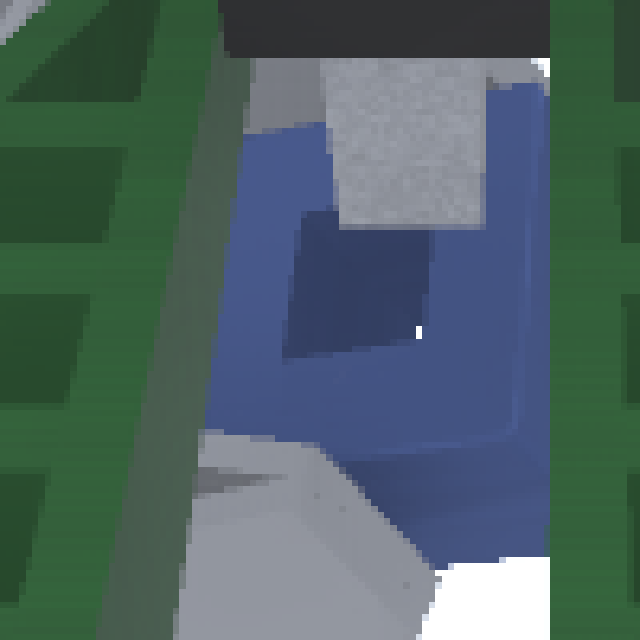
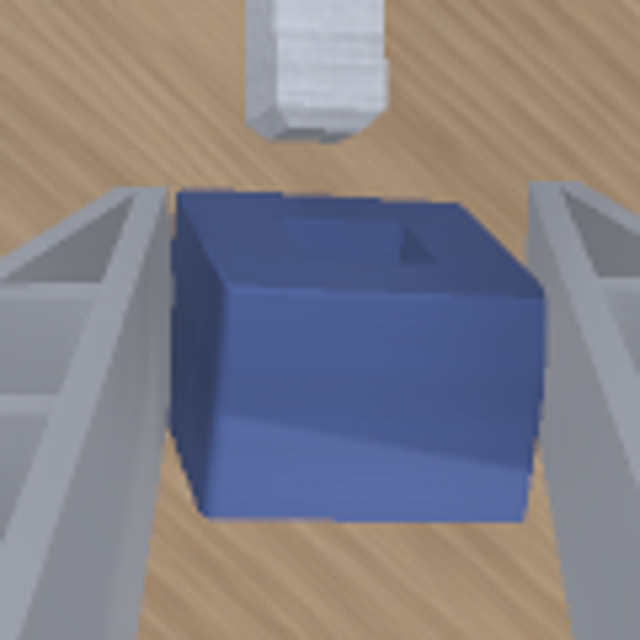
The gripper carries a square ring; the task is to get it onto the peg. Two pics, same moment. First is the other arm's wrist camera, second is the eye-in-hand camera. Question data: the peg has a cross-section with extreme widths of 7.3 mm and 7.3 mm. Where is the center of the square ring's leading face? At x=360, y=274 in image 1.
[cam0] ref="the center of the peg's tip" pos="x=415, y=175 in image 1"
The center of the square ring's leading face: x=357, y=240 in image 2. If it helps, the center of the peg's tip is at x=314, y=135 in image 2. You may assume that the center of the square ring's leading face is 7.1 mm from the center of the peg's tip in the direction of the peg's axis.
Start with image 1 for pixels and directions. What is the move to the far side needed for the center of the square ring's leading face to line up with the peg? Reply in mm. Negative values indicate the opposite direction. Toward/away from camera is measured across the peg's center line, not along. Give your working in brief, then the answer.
Image 1: leading end at x=360, y=274, peg at x=415, y=175
Image 2: leading end at x=357, y=240, peg at x=314, y=135
Let g be the gap along the axis, d the offset away from image 1's camera, and s the offset to the right in image 1
s ≈ -3.4 mm
In image 1 it looks 4.8 mm out along the axis: 0.5 g - 0.86 d - 0.02 s = 4.8
In image 2 it looks 6.5 mm out along the axis: 0.98 g - 0.07 d + 0.16 s = 6.5
Solving: g = 7.1 mm, d = -1.4 mm
Final answer: 1.4

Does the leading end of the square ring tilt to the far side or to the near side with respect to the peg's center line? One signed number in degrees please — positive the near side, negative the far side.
-4

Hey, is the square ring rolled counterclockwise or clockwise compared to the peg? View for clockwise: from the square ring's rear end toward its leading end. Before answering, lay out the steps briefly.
Across its leading end, its midline runs from x=337, y=461 to x=380, y=106
Matched to the peg, that would run from x=348, y=459 to x=370, y=109
So it's rolled about 4° counterclockwise
Final answer: Counterclockwise

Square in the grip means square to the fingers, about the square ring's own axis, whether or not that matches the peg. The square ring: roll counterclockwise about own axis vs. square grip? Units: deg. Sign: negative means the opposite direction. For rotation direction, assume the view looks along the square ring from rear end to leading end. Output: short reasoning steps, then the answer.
Across its leading end, its midline runs from x=337, y=461 to x=380, y=106
Square in the fingers, that would run from x=297, y=461 to x=417, y=104
So it's rolled about 14° clockwise
Final answer: -14

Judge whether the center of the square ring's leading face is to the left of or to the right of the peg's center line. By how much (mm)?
Left, 3.4 mm

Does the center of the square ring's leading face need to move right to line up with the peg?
Yes
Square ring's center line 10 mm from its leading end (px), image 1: x=443, y=355
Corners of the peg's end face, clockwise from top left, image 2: x=267, y=140, x=289, y=127, x=361, y=131, x=337, y=143
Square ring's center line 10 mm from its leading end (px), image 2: x=338, y=390
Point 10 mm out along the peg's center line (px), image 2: x=315, y=291
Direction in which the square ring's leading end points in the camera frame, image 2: [0.12, -0.97, -0.19]
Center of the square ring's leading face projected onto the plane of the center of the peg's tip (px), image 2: x=355, y=128
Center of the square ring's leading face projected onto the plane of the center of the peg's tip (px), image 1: x=352, y=206
